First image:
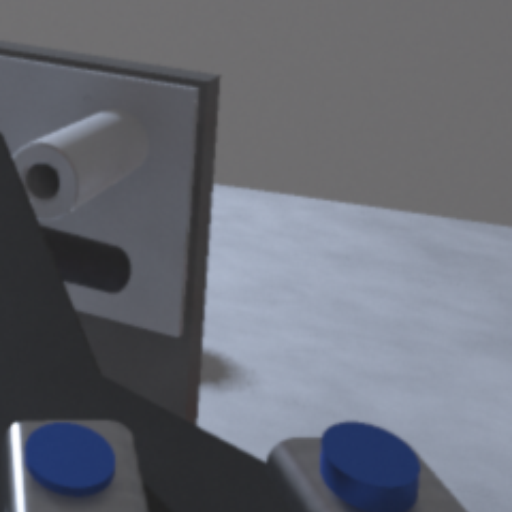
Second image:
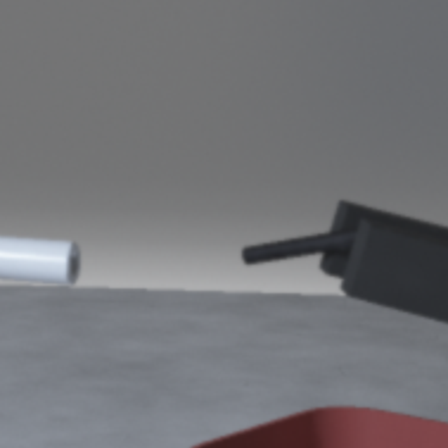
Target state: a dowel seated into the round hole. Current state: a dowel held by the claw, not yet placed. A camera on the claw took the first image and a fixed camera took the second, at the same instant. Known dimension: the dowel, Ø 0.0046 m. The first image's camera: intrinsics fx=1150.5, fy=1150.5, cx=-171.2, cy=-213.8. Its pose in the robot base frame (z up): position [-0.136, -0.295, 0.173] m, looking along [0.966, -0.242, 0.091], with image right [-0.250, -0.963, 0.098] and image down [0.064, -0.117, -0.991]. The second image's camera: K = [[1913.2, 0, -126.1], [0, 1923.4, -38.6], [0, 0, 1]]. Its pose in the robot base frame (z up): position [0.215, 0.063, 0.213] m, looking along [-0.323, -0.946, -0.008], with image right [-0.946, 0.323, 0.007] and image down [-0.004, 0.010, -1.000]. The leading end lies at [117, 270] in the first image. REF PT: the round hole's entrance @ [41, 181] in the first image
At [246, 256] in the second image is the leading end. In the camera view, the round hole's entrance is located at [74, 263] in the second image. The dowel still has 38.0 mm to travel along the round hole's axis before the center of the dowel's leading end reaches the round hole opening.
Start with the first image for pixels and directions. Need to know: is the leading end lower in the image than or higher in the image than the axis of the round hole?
lower
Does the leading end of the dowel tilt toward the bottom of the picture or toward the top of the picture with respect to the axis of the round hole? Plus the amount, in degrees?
18° down
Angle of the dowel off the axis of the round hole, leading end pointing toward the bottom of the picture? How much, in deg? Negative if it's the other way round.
18
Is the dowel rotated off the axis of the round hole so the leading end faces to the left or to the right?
right
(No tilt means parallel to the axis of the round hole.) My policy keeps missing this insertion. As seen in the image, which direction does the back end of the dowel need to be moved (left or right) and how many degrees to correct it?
Right, 26 degrees
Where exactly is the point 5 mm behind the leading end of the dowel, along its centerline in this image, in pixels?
[84, 261]
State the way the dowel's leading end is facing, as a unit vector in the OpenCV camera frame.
[0.79, 0.38, 0.48]
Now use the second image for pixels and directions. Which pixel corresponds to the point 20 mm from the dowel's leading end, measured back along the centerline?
[306, 246]
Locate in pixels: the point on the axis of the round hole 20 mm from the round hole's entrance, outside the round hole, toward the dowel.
[152, 269]
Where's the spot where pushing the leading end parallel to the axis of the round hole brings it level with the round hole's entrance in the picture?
[100, 245]
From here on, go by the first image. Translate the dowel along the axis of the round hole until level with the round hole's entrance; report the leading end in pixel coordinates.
[193, 201]
